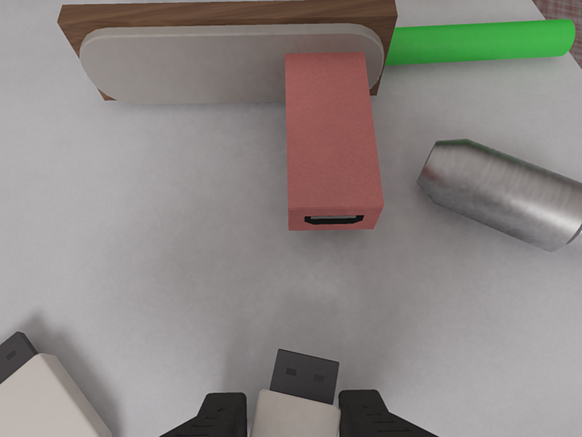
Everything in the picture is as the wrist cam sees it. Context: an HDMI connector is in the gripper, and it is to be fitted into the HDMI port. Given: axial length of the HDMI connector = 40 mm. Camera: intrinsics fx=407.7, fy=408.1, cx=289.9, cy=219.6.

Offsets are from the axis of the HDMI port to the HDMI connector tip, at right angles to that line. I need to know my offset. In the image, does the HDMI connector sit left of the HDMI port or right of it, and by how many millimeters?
Left of it, 7.7 mm
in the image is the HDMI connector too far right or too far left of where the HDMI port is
too far left
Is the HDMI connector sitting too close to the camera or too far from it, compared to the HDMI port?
Too far
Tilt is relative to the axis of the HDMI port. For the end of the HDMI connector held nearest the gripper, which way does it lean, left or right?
left
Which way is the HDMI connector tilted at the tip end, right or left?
Right
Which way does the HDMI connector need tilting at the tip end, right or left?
Left
